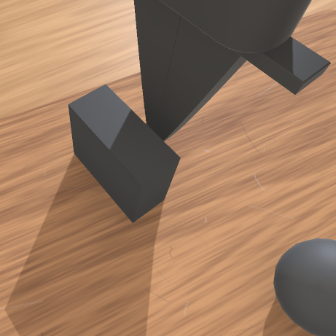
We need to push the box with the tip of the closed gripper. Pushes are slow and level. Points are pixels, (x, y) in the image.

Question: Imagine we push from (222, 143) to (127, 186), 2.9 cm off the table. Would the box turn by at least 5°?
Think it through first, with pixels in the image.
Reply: In the image, it goes mostly left.
The center of mass is at (119, 155). Projected to the push's height, it's at (119, 150).
The push's line passes below the center of mass.
Pushing left, below the center of mass, turns it clockwise.
Answer: Yes
